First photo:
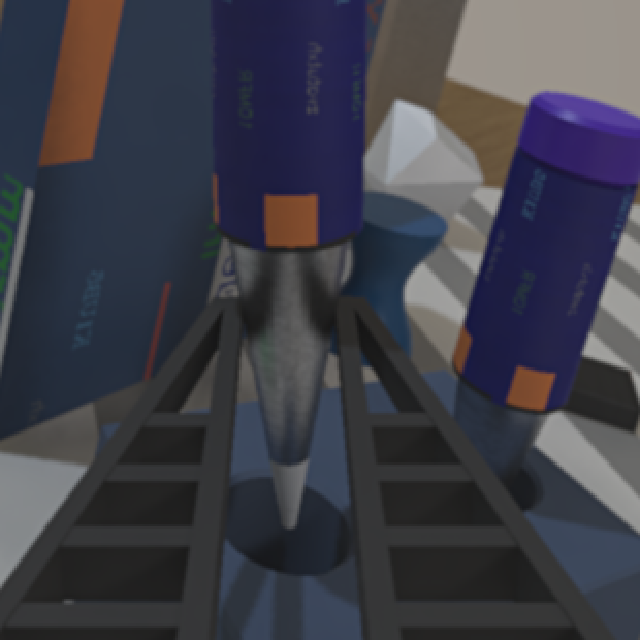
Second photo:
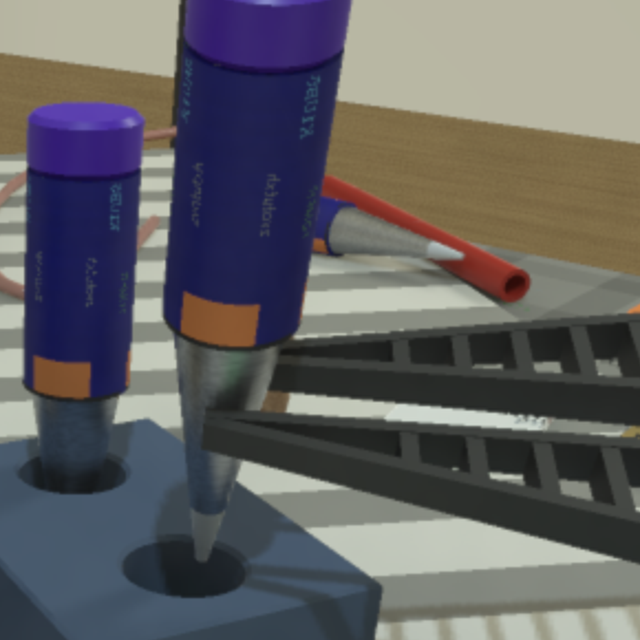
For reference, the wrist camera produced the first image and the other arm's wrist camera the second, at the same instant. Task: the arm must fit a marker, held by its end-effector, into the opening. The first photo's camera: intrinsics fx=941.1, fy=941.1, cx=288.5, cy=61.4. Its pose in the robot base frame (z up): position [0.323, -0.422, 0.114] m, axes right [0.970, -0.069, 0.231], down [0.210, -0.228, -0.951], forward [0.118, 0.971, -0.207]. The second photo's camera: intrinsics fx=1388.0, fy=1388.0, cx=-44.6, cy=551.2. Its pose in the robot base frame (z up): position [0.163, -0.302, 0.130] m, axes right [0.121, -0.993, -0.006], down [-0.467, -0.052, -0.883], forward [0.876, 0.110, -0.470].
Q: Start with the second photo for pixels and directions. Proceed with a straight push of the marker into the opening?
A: No. Tilt the marker's top 13° to the far side, pivoting on its bottom. Shift the marker 2.6 mm left. Then slide it straight in.
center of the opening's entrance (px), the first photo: (285, 518)
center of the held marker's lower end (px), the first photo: (289, 523)
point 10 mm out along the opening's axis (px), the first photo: (303, 454)
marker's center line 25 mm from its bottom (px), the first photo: (289, 352)
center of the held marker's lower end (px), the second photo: (201, 558)
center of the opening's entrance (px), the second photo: (183, 564)
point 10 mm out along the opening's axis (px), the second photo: (188, 505)
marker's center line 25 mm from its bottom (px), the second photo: (217, 423)
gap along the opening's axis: 1.3 mm
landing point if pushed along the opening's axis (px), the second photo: (201, 565)
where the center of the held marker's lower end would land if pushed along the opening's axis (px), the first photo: (286, 531)
